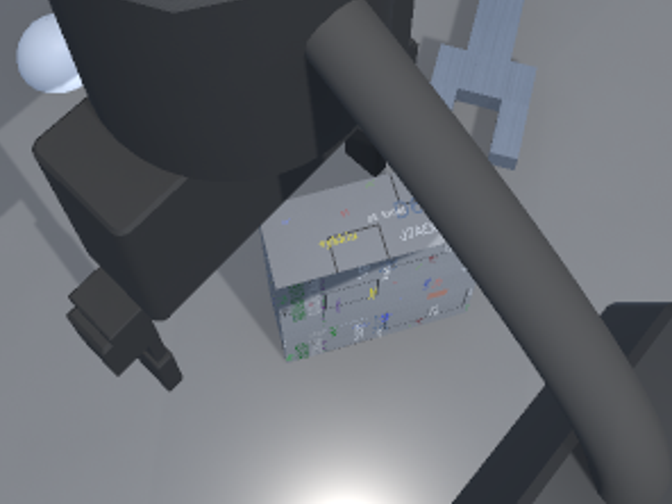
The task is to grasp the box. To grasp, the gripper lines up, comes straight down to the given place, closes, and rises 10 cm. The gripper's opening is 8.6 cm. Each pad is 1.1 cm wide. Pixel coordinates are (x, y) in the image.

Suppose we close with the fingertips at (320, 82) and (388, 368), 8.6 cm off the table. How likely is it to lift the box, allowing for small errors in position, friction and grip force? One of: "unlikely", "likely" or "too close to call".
unlikely
